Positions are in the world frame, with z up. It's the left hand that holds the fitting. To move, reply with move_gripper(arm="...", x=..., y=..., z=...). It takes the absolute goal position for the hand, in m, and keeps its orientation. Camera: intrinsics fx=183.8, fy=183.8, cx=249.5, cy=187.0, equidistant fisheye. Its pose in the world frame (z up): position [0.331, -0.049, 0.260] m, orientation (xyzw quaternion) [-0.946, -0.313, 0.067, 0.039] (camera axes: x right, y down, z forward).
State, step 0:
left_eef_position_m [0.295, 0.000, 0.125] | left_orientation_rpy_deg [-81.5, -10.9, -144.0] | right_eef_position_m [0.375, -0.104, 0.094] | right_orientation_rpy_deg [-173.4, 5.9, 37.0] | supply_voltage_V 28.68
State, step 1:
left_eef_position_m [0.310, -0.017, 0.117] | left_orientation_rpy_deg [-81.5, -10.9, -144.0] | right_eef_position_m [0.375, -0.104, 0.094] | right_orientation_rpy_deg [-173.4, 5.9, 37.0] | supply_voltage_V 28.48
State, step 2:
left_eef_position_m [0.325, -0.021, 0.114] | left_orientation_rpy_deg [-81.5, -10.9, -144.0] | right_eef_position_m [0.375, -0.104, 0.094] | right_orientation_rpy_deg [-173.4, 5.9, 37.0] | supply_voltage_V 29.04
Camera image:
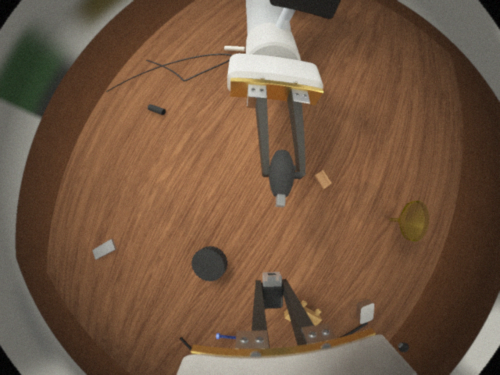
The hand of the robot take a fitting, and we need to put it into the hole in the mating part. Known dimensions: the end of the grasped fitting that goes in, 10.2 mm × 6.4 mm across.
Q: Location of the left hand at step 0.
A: [0.295, 0.000, 0.125]
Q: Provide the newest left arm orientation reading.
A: [-81.5, -10.9, -144.0]
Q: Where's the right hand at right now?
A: [0.375, -0.104, 0.094]
